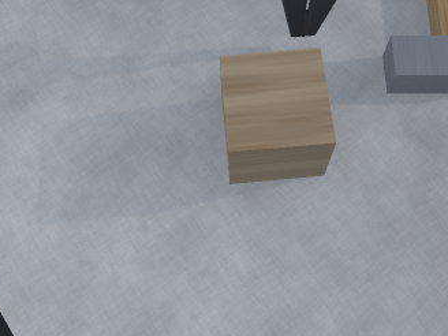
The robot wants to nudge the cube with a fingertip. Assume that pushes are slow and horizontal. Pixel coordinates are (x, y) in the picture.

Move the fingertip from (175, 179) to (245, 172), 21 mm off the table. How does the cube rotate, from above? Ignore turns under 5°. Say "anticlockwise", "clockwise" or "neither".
anticlockwise
